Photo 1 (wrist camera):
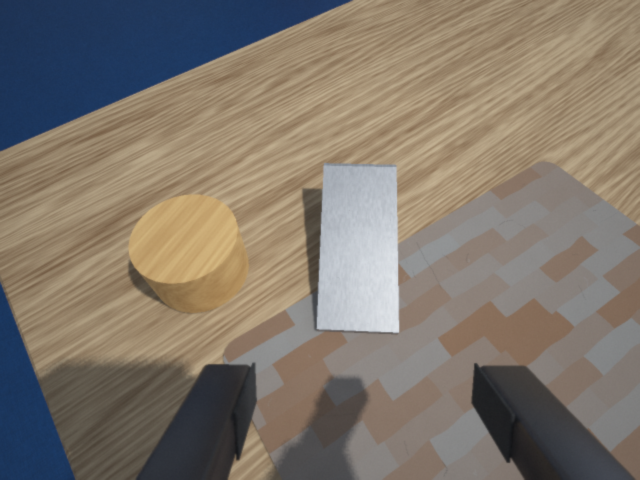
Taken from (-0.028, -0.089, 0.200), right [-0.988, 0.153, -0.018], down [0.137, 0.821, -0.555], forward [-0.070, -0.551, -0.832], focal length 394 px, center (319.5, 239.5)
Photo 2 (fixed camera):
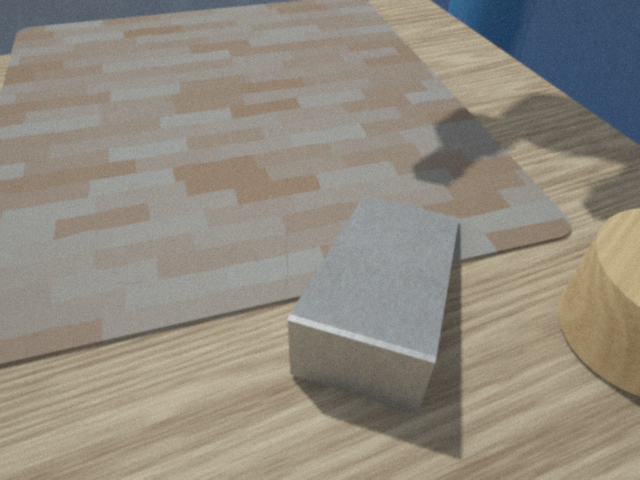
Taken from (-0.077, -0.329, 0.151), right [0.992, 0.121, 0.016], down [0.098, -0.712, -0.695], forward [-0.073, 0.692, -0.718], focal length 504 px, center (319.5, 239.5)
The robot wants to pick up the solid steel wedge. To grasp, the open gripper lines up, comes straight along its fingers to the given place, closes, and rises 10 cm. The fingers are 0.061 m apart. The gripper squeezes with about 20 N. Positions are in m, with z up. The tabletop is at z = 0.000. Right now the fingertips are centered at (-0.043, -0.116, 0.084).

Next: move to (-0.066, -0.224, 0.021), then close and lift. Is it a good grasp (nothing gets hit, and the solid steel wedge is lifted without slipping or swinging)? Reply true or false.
true

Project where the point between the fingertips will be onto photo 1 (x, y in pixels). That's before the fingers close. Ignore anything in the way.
(354, 211)
